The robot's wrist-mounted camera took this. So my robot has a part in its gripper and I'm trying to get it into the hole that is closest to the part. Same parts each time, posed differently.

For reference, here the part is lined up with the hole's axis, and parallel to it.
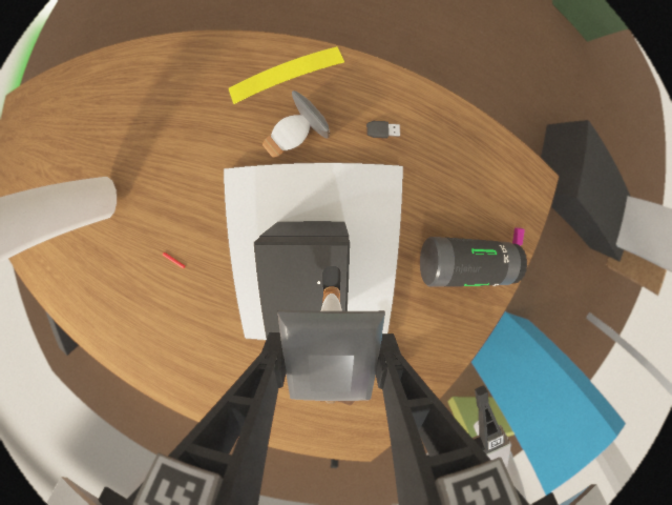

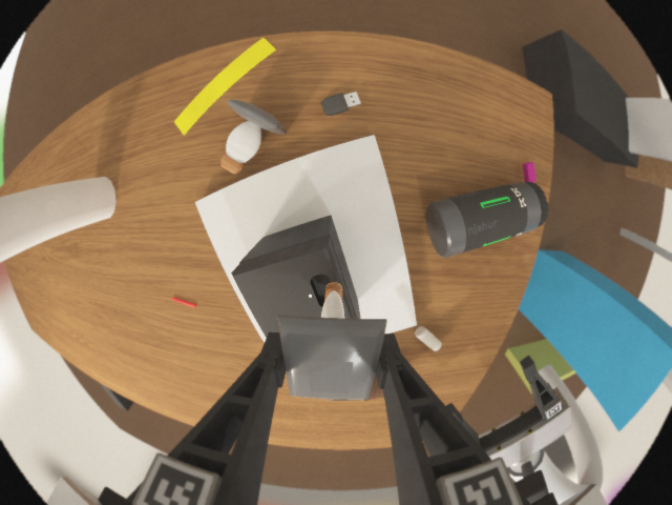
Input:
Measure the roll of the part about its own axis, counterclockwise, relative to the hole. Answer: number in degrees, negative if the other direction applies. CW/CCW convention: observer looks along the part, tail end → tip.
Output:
-19
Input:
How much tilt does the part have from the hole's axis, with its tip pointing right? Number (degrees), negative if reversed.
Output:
1
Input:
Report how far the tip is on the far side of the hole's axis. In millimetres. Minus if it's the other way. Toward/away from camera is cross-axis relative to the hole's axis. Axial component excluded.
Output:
-2
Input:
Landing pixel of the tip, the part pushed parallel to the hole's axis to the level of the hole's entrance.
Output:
(334, 290)

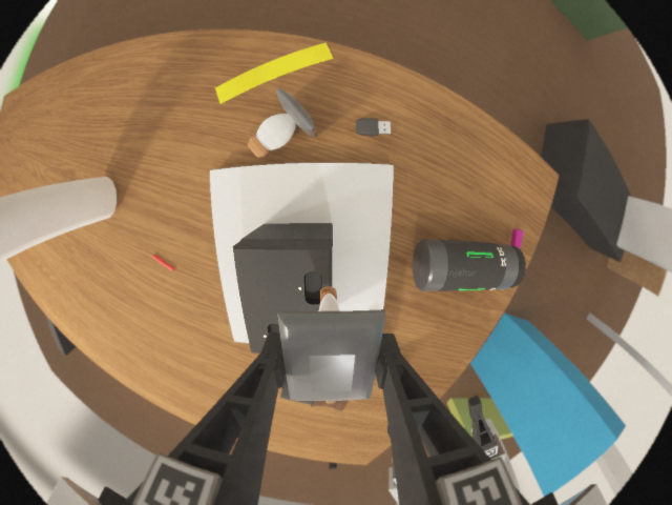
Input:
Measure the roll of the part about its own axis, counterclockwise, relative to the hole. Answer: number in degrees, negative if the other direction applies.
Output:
0
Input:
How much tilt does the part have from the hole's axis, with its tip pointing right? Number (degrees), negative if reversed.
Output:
-2
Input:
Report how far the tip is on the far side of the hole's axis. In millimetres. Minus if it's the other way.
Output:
-1
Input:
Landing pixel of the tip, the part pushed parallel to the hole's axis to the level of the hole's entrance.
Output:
(328, 288)

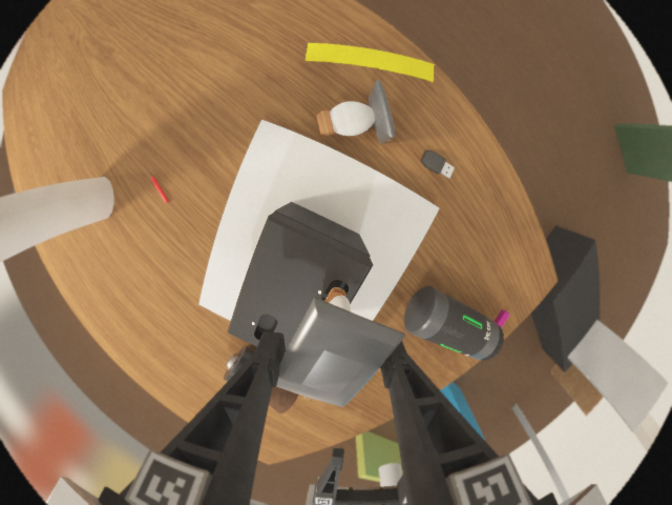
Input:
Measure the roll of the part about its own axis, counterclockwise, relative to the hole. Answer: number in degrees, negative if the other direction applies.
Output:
0
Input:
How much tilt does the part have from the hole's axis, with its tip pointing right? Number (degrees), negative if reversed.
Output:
0
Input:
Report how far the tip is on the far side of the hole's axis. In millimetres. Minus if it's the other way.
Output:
1
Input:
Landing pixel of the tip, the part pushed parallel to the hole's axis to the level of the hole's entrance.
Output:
(332, 299)
